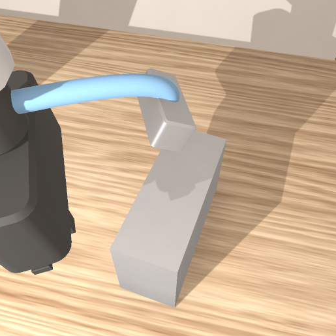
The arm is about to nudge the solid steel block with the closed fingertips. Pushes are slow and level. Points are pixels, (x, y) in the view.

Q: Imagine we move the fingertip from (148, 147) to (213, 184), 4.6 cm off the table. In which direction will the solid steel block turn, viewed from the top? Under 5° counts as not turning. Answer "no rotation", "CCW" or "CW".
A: CW
